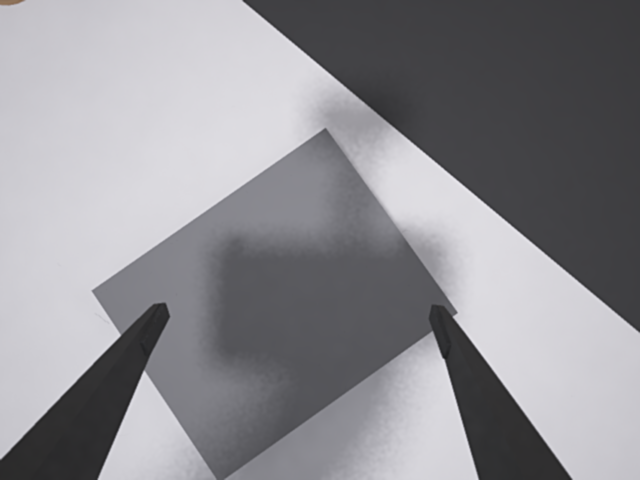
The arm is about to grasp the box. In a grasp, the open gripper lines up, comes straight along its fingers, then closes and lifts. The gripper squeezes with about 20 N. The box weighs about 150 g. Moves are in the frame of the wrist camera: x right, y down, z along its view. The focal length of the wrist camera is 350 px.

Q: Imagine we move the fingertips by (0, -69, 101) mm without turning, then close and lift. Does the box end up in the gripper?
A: No

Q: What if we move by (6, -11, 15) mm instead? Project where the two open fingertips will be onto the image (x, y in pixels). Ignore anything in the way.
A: (200, 275) and (433, 276)

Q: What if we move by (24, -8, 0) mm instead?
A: (233, 287) and (495, 288)

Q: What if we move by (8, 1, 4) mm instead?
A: (195, 308) and (447, 310)

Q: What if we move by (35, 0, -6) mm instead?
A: (262, 312) and (536, 314)
